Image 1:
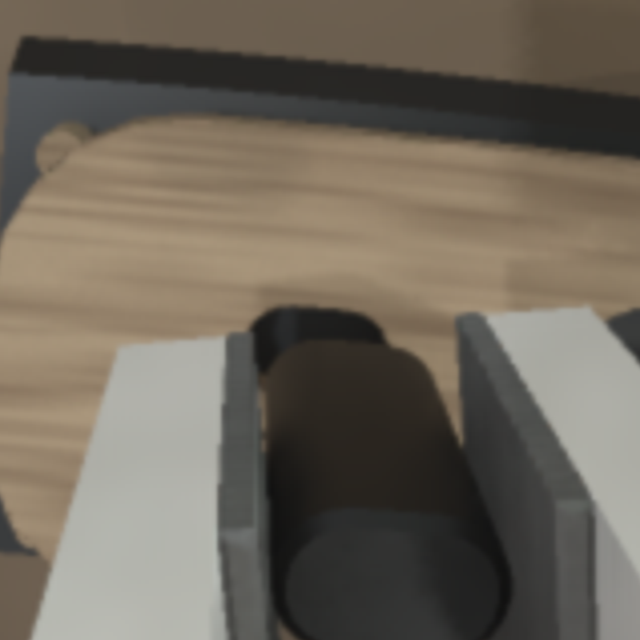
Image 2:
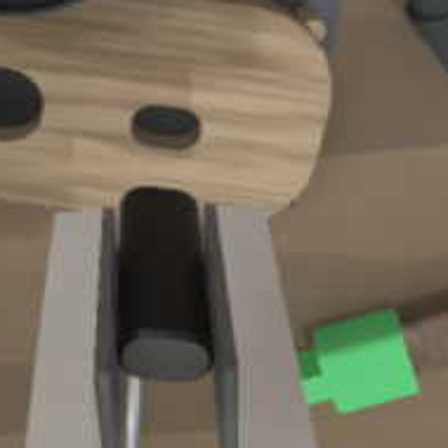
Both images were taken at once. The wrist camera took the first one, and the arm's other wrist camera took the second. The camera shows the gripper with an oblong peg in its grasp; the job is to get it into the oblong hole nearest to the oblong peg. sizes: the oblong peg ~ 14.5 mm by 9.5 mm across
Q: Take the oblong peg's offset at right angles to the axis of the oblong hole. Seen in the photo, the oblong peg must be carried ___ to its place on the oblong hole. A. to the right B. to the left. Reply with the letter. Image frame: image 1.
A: B

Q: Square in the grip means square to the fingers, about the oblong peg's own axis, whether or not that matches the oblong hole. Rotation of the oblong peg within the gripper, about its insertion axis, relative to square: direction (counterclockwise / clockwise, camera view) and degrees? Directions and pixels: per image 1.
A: clockwise, 10°

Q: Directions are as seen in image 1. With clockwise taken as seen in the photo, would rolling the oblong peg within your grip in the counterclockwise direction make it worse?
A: No

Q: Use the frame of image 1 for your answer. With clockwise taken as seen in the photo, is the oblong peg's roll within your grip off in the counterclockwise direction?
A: No

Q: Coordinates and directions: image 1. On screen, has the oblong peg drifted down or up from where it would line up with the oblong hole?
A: Up

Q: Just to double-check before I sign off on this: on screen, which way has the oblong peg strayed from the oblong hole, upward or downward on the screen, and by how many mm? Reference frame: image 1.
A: Upward, 3.3 mm
